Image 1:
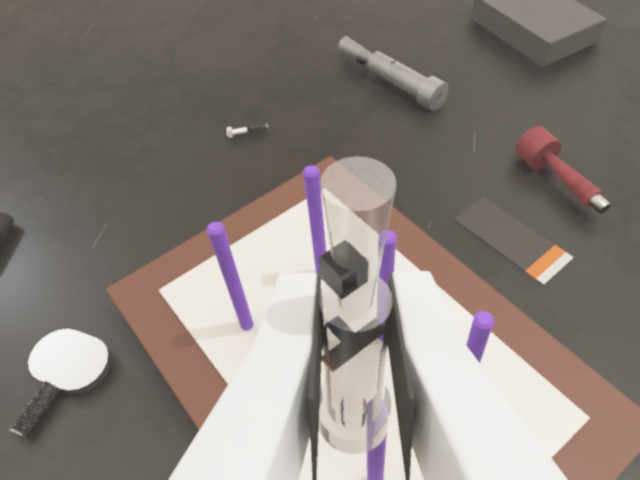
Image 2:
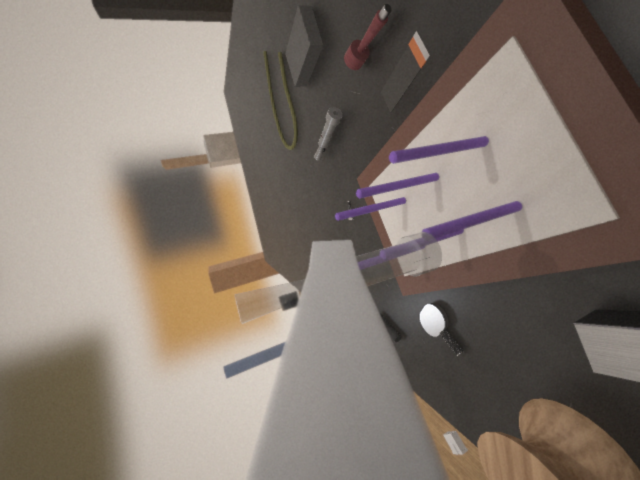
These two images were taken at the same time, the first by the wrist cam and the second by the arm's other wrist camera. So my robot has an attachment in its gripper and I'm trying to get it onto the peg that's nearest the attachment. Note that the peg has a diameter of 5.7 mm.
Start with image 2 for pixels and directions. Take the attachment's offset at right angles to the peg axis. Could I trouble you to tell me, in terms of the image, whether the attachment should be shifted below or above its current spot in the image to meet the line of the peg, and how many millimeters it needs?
Above, 7 mm
